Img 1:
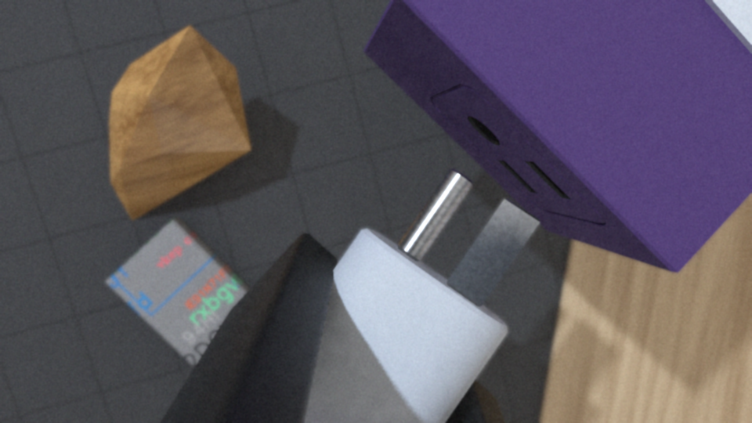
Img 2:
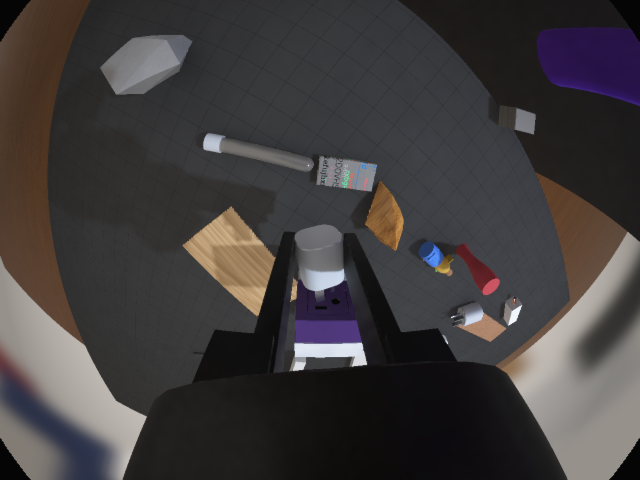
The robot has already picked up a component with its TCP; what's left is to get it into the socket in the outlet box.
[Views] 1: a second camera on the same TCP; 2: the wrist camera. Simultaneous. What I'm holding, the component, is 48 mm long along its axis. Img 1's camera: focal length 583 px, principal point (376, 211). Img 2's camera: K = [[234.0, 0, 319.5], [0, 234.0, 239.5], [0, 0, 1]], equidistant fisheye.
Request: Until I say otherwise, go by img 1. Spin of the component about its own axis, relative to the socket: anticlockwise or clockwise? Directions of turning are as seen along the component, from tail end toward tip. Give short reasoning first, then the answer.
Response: Across its tip, its midline runs from (450, 167) to (535, 223)
Matched to the socket, that would run from (452, 166) to (531, 222)
So it's rolled about 19° anticlockwise
Final answer: Anticlockwise
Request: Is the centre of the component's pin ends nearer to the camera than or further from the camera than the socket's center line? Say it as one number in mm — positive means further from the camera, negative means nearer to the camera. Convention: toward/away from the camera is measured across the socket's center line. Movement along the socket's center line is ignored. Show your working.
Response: Img 1: tip at (492, 195), socket at (509, 156)
Img 2: tip at (324, 293), socket at (327, 301)
Let g be the gap along the axis, d the offset away from img 1's camera, and s the offset to the right in img 1
s ≈ 2.2 mm
In img 1 it looks 6.4 mm out along the axis: 0.97 g + 0.22 d = 6.4
In img 2 it looks 5.5 mm out along the axis: 0.69 g + 0.67 d - 0.28 s = 5.5
Solving: g = 5.9 mm, d = 3.0 mm
Final answer: +3.0
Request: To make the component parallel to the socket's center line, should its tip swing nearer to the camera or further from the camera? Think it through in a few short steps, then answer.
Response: Tip at (492, 195)
30 mm back along its center line: (388, 345)
If it were straight, that would be at (368, 329)
The difference has a component of 0.9 px further from the camera
At about 0.94 px/mm, that's 0.9 / 0.94 = 1.0 mm
Its tail end leans asin(1.0 / 30) = 2° that way, so its tip points nearer to the camera
Final answer: Further
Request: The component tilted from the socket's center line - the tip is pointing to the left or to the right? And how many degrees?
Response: 8 deg left
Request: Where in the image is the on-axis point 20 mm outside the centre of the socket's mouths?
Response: (424, 248)
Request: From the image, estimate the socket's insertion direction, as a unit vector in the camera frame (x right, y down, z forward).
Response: [0.68, -0.74, 0.00]
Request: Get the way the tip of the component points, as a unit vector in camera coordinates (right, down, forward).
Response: [0.57, -0.82, -0.01]
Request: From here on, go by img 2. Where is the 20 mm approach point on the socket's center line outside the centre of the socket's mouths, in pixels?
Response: (329, 280)
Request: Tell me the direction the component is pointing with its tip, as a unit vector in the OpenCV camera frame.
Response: [0.09, 0.84, 0.53]
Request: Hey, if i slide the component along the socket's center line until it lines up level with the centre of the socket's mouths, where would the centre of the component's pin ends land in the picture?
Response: (323, 298)
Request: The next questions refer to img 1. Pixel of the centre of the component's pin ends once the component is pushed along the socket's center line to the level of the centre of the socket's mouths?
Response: (516, 168)
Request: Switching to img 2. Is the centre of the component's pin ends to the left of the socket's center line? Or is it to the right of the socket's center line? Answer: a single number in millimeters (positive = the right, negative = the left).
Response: -3.2
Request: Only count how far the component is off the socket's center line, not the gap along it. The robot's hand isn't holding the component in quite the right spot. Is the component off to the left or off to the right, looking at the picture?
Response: It's off to the left.
